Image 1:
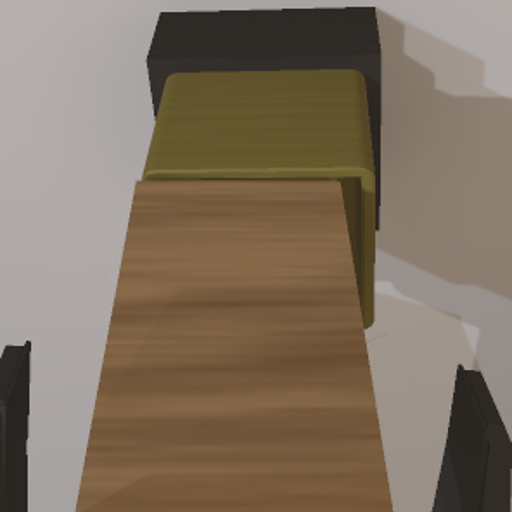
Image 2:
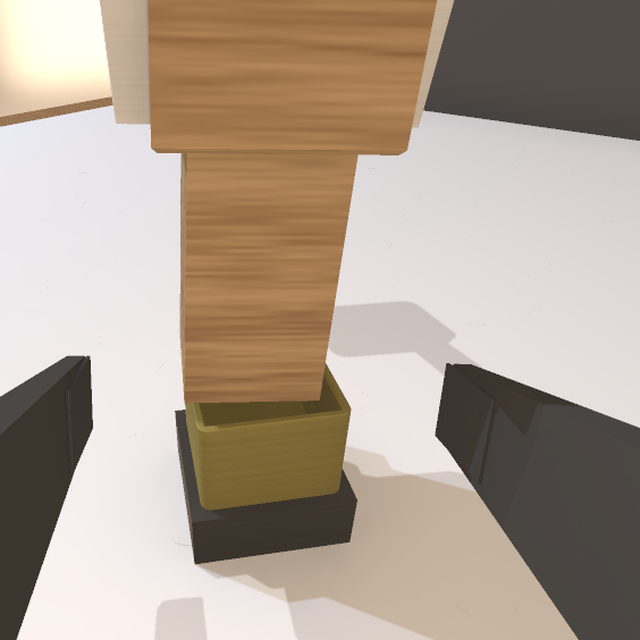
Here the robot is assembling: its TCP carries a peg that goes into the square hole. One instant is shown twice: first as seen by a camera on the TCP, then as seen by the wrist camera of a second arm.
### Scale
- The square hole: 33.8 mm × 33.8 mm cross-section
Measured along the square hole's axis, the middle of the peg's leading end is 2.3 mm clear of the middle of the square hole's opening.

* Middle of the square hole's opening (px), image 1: [262, 256]
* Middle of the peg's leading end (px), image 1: [238, 259]
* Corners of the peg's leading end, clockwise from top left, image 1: [136, 180], [340, 181], [330, 331], [144, 331]
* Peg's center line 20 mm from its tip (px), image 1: [237, 355]
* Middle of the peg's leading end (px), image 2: [243, 365]
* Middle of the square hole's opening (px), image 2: [259, 374]
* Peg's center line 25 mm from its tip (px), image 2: [249, 278]
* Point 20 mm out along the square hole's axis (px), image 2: [261, 310]
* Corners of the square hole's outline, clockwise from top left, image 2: [188, 346], [302, 334], [342, 408], [205, 424]
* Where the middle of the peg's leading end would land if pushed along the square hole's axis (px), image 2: [243, 372]
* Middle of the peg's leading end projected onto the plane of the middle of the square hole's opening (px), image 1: [238, 249]
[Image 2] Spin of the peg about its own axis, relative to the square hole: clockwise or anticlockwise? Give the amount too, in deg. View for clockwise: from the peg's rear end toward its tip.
4° clockwise
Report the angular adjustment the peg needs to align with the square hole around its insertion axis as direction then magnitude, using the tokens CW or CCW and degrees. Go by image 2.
CCW 4
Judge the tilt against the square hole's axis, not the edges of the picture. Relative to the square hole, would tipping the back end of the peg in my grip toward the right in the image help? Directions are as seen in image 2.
No
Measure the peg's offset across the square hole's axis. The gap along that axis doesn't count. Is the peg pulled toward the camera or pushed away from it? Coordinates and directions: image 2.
pushed
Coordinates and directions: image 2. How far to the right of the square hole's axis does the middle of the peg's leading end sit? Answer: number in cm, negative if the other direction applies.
-0.43
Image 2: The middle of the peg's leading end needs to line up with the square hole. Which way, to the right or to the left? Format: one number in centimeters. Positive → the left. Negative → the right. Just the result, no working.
-0.43
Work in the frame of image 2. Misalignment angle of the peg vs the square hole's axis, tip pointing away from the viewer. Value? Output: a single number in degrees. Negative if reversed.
-5
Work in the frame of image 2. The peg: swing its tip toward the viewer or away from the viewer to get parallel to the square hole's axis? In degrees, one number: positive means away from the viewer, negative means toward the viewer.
5
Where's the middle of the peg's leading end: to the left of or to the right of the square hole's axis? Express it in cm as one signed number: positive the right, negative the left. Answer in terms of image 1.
-0.42
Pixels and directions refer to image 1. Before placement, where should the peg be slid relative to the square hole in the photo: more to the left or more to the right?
It should be slid more to the right.
